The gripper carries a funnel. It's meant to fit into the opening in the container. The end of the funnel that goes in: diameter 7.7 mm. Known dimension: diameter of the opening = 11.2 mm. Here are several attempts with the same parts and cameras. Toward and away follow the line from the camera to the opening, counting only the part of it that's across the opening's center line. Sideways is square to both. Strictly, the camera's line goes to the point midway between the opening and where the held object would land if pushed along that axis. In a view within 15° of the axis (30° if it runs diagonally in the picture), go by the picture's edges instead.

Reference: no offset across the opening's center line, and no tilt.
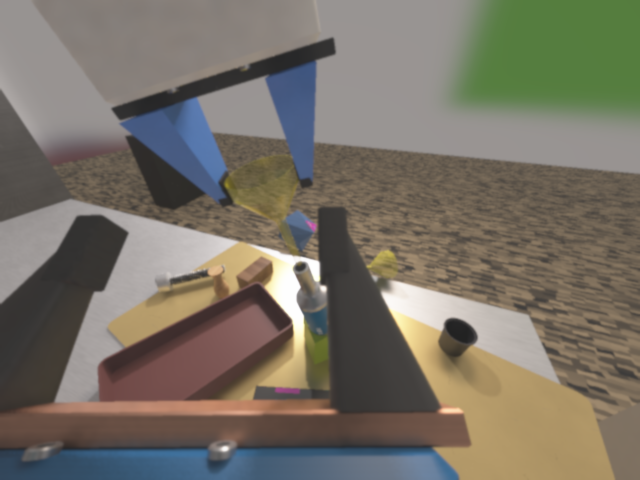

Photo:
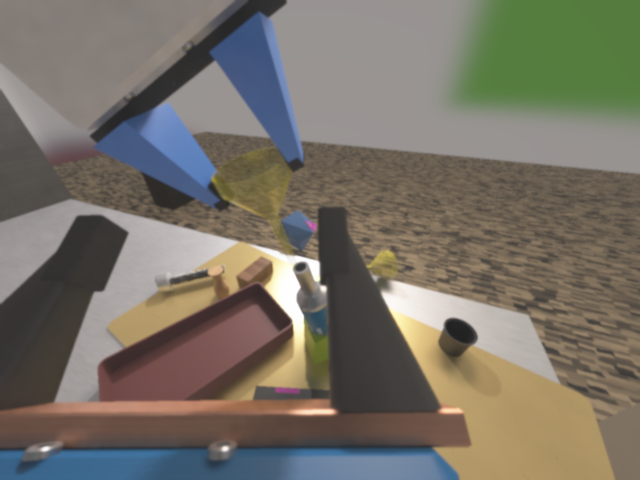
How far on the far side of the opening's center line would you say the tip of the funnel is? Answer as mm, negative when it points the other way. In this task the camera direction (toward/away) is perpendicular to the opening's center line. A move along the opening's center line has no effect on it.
-5.8
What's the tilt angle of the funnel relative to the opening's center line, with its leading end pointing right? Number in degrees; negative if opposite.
0

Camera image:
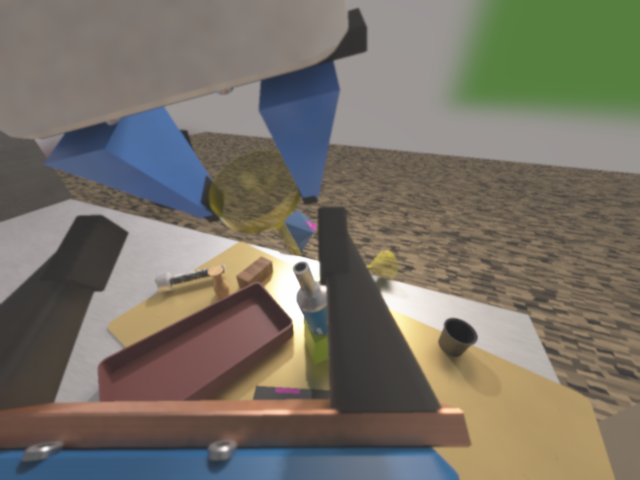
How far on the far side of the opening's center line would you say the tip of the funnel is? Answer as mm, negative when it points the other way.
-2.5

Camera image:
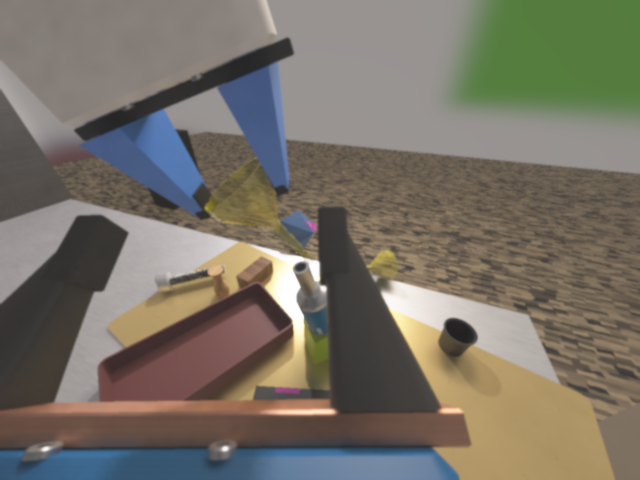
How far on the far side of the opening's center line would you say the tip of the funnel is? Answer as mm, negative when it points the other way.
-10.1
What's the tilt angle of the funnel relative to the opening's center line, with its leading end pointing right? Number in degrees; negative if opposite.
+19

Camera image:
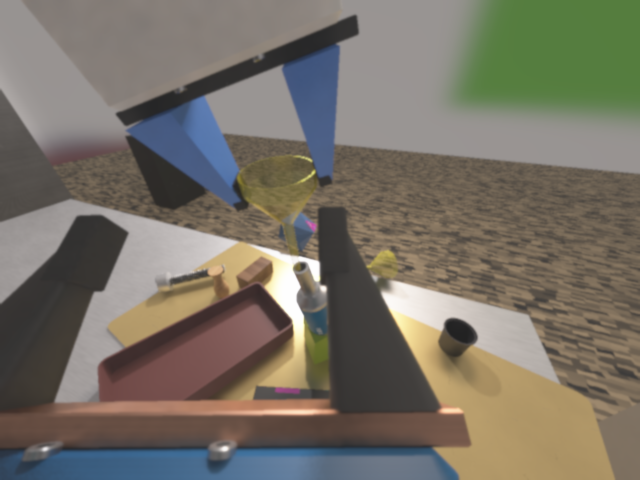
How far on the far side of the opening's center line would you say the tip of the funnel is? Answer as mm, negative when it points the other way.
-8.3
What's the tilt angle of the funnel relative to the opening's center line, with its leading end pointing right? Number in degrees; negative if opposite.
-8

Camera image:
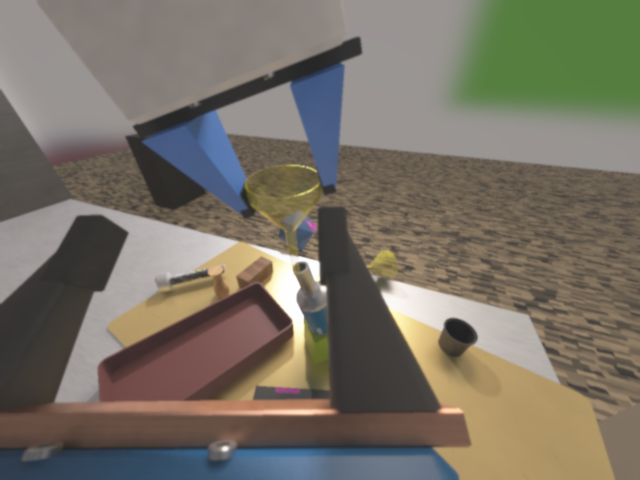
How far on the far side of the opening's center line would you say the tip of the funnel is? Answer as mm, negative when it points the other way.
-7.4
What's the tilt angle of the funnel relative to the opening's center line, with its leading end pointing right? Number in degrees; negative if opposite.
-11

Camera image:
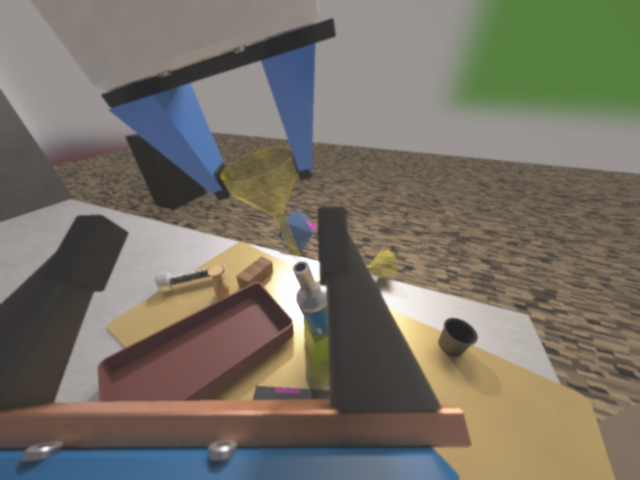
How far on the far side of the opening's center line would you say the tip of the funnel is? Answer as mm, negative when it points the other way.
-1.4
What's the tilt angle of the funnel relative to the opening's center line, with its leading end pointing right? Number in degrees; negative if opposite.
0

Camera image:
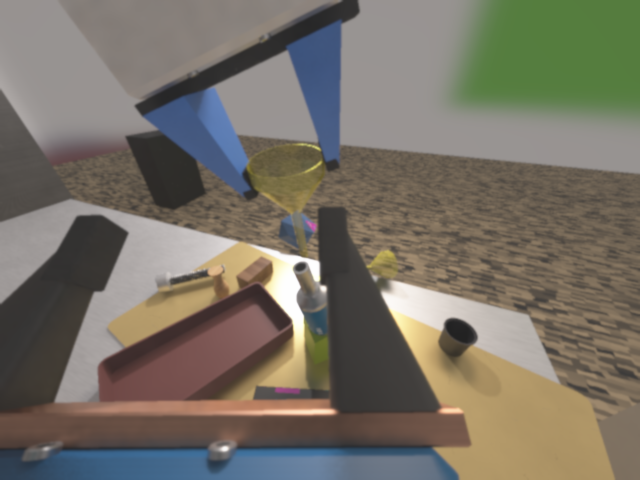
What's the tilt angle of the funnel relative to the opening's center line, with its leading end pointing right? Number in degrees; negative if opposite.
-7
